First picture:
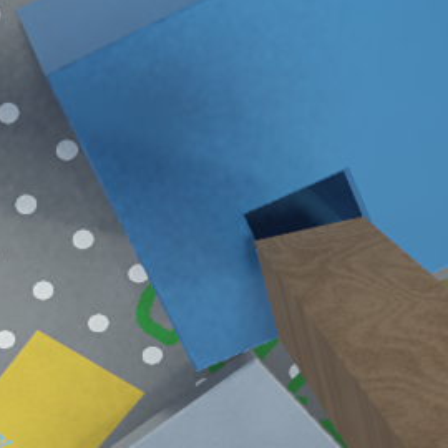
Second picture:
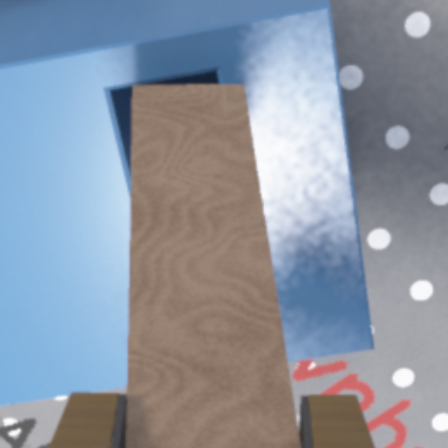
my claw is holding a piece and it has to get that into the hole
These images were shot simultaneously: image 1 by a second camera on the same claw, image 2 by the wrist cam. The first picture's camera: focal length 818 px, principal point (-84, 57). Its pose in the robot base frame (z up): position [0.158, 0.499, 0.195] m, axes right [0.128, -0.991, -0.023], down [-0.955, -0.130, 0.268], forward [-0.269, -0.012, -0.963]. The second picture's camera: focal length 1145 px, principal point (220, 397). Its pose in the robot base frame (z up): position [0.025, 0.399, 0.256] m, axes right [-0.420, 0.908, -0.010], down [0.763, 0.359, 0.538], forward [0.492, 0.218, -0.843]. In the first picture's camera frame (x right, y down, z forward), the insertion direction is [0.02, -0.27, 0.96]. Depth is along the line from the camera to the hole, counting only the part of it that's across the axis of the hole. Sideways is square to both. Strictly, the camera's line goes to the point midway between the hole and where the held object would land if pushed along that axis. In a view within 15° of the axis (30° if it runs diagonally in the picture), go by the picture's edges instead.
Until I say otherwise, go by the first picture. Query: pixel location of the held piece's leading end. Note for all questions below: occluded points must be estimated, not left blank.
(320, 278)
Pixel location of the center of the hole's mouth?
(313, 237)
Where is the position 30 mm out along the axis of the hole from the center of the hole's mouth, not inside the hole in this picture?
(401, 332)
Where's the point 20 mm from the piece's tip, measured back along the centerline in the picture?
(367, 333)
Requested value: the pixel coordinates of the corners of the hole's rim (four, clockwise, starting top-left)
(245, 216), (345, 172), (381, 257), (283, 299)
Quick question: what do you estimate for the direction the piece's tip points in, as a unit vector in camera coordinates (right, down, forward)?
[0.12, -0.16, 0.98]
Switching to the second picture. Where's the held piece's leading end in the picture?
(189, 136)
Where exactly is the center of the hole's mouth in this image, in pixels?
(173, 134)
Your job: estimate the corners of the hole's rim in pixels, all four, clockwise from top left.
(108, 91), (216, 72), (236, 175), (133, 192)
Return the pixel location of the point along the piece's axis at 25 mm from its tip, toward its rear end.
(193, 210)
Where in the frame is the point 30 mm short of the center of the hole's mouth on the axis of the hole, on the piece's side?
(165, 199)
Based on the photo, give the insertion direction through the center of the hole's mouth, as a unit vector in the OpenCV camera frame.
[0.01, -0.54, 0.84]
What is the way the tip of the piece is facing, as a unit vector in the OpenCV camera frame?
[-0.05, -0.64, 0.77]
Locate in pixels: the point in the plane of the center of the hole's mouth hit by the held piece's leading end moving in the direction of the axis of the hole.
(190, 119)
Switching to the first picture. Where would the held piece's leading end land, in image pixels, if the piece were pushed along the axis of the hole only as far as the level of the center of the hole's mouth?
(299, 254)
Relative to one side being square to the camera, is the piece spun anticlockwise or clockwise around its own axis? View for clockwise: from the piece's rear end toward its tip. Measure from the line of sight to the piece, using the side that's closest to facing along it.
clockwise
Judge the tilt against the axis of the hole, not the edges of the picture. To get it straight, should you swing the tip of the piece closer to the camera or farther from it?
closer
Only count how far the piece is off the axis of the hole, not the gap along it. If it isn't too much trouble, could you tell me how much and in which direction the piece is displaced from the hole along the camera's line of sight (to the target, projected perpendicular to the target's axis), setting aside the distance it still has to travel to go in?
1.1 mm away from the camera
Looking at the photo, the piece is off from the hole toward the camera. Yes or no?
No
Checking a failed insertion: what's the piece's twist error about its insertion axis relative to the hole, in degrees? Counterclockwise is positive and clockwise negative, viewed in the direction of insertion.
-11°
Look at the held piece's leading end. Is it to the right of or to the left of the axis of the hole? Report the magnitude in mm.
4.0 mm left
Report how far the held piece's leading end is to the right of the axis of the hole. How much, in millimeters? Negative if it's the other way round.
-4.0
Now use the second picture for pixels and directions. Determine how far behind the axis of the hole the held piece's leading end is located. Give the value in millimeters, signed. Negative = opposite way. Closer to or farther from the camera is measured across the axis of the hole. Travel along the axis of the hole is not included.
-3.1
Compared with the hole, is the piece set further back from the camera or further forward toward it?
Further forward
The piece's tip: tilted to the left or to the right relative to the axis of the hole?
left
